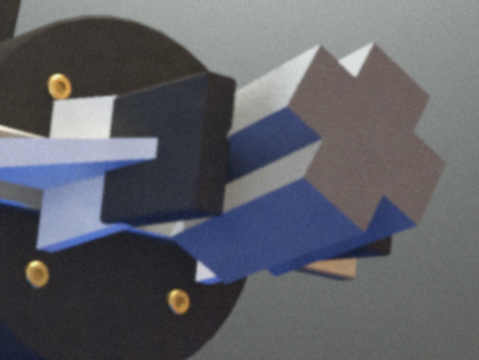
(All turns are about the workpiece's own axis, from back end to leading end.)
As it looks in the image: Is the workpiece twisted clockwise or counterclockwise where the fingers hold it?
clockwise

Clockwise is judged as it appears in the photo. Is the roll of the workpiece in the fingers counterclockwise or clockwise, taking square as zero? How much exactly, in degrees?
30° clockwise

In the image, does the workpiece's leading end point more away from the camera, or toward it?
toward
